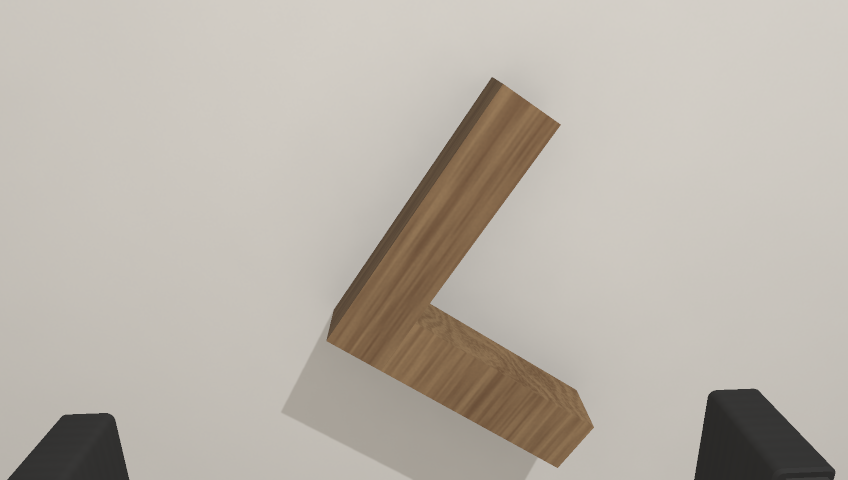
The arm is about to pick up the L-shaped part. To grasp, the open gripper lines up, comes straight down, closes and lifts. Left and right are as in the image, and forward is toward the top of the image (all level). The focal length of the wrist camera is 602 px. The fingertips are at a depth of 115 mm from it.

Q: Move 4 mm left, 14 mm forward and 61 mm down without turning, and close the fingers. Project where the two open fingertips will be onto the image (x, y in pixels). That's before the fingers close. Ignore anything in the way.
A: (197, 270) and (590, 257)

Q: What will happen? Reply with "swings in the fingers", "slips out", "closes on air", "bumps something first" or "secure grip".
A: secure grip

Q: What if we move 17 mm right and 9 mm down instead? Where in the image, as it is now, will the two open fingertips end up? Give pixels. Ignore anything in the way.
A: (230, 429) and (758, 409)

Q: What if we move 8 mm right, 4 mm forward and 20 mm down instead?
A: (200, 385) and (694, 367)

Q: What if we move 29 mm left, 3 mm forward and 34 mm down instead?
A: (63, 356) and (520, 340)

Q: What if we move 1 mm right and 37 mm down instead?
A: (196, 359) and (635, 344)
